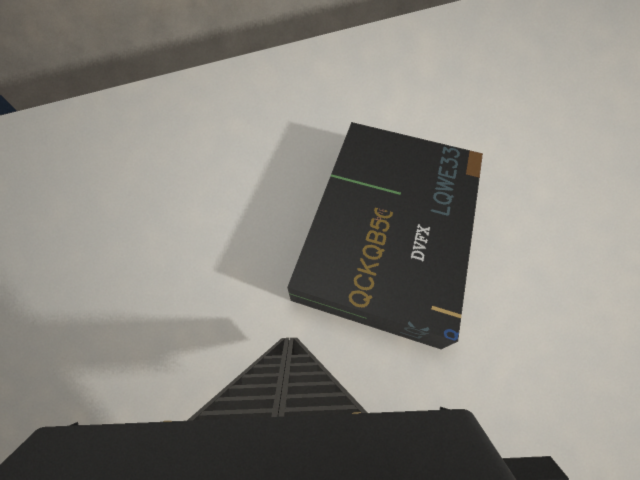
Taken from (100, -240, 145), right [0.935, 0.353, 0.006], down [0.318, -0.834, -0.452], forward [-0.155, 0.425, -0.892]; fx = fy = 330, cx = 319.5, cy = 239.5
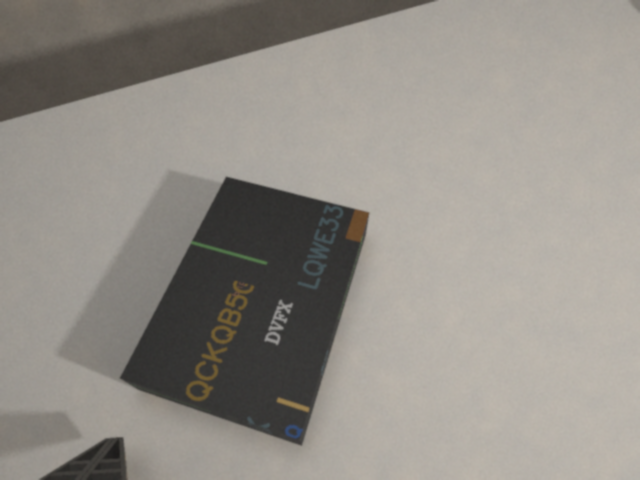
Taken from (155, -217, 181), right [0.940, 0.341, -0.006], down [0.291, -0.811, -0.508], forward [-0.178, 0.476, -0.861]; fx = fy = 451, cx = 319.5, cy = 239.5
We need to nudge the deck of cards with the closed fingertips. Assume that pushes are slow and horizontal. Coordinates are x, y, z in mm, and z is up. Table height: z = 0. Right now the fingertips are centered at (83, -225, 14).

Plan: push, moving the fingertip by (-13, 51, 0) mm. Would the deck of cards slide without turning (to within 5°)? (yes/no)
no

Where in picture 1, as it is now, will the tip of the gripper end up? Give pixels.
(308, 227)

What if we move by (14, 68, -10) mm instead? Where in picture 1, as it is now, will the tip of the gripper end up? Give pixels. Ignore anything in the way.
(371, 224)

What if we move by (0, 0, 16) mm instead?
(286, 339)
